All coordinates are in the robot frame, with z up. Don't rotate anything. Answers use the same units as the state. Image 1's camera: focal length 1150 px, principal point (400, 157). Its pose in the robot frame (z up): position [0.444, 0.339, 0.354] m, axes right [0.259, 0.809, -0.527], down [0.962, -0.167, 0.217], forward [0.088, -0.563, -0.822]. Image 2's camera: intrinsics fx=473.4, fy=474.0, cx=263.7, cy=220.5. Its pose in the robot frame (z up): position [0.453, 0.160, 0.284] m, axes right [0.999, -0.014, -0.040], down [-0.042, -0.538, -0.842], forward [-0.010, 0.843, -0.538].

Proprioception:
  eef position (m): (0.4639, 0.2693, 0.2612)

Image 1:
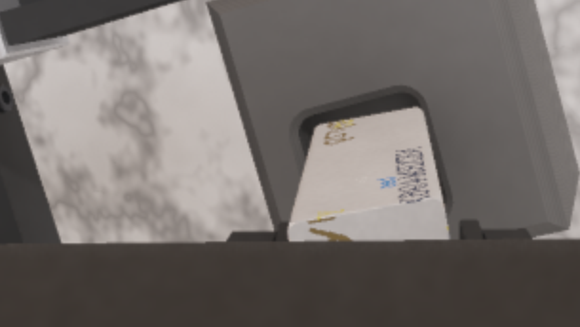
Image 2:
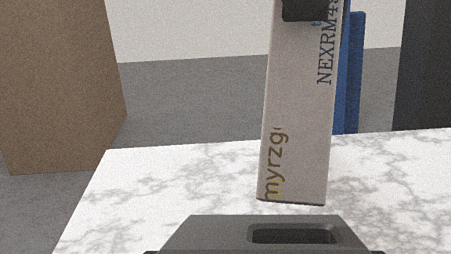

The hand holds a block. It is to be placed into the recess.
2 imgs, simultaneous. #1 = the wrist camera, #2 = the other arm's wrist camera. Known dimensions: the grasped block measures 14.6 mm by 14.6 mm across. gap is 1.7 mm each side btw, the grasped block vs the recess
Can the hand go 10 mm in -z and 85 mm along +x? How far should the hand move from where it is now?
(0.0850, 0.0000, -0.0100)
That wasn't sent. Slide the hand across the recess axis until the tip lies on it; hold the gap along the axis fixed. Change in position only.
(0.0004, -0.0024, 0.0009)
